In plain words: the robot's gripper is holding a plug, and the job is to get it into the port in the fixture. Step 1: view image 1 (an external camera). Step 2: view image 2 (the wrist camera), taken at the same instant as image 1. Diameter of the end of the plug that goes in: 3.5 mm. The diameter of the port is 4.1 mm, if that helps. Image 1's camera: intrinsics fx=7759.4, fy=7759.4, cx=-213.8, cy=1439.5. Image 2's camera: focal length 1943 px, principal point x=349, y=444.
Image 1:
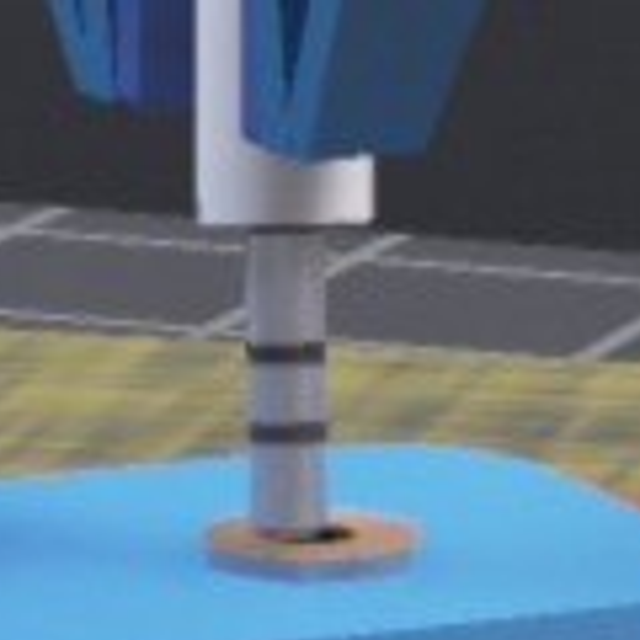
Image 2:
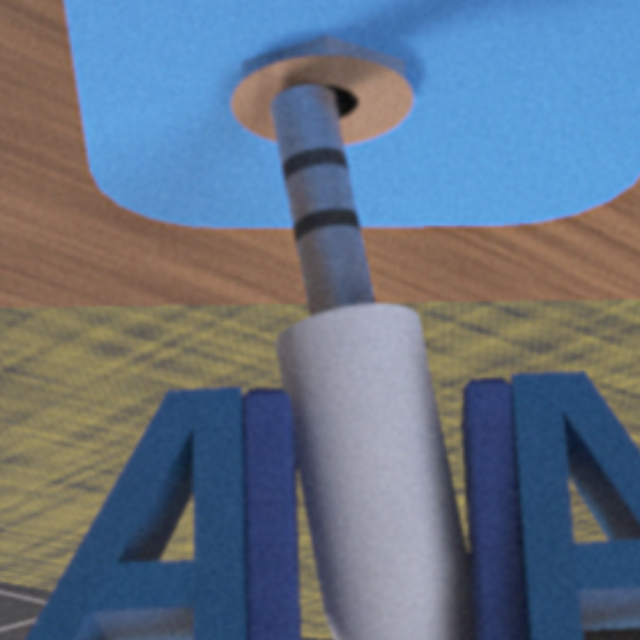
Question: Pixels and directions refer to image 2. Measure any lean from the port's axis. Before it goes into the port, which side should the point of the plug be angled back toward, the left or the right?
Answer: It should be angled back toward the right.
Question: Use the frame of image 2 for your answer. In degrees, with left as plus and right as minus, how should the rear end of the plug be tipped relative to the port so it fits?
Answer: +8°
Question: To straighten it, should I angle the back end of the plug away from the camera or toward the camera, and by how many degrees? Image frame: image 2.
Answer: Toward the camera, 3 degrees
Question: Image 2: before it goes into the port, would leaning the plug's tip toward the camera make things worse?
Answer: yes
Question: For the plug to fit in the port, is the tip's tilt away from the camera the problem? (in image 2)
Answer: No
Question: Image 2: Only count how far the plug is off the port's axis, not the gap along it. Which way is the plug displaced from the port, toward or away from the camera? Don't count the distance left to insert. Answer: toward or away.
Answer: toward
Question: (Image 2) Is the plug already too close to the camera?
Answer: Yes
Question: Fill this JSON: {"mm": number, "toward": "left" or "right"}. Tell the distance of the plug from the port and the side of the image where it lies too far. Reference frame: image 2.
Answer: {"mm": 1.2, "toward": "left"}
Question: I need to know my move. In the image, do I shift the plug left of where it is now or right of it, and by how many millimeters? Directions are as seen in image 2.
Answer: Right of it, 1.2 mm
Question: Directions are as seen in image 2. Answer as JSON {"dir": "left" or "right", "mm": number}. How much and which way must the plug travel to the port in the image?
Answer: {"dir": "right", "mm": 1.2}
